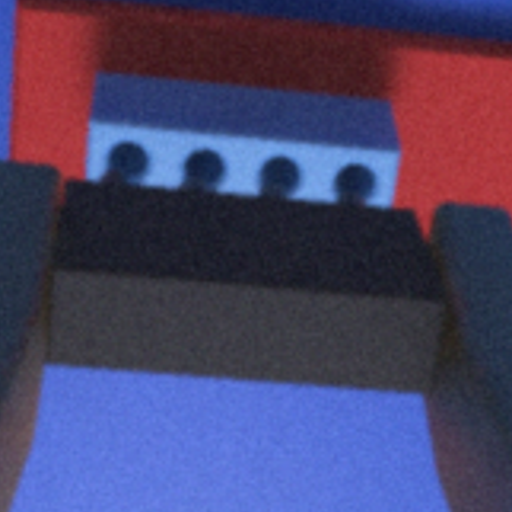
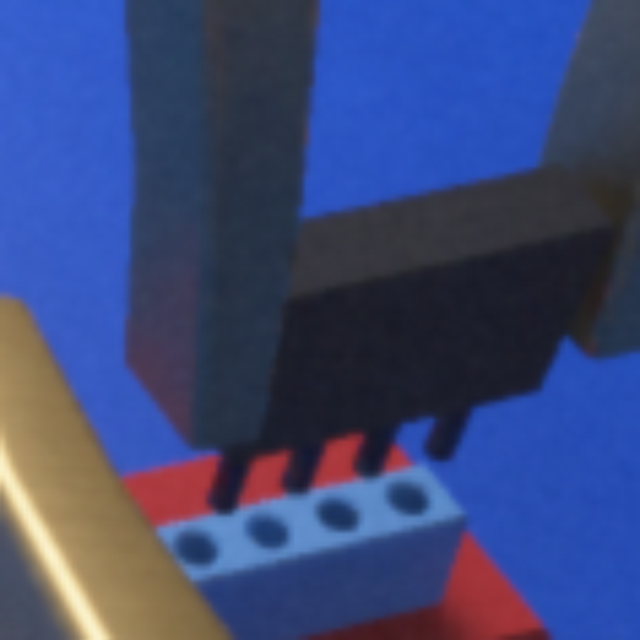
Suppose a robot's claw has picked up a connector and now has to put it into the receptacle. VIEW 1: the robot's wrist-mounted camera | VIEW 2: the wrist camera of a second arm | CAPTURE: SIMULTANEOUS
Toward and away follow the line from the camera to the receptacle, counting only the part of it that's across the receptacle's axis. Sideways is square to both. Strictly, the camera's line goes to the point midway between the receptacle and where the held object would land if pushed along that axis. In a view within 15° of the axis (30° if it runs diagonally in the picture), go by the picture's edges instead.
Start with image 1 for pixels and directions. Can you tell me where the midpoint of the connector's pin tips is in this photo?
x=232, y=194
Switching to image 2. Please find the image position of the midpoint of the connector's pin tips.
x=331, y=476
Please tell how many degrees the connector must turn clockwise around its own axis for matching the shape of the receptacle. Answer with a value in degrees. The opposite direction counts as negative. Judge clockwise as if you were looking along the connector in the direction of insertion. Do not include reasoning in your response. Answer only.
0
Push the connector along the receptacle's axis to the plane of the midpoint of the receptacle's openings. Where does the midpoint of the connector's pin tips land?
x=318, y=523
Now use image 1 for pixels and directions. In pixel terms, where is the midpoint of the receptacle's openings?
x=242, y=172
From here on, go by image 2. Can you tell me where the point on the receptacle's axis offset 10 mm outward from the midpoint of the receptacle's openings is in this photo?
x=324, y=450
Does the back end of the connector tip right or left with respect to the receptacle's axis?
Right
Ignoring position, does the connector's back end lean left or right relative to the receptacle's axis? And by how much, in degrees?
Right, 4°
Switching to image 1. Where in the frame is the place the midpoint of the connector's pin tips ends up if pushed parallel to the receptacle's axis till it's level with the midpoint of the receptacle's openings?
x=231, y=166
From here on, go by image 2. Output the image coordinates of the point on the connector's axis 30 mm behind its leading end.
x=412, y=262
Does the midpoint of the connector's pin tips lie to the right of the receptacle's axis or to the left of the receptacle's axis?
Right
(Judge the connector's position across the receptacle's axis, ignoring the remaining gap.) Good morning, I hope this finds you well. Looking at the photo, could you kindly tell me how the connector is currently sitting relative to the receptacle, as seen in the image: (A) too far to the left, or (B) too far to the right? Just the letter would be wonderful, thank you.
B
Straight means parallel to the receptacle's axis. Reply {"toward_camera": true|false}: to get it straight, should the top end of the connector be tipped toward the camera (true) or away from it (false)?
{"toward_camera": false}
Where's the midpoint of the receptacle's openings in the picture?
x=305, y=522
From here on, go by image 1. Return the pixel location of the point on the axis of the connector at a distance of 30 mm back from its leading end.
x=244, y=313
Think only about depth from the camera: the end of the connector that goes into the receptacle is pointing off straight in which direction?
Away from the camera
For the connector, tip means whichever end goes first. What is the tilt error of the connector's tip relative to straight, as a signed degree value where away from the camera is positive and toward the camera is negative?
+6°
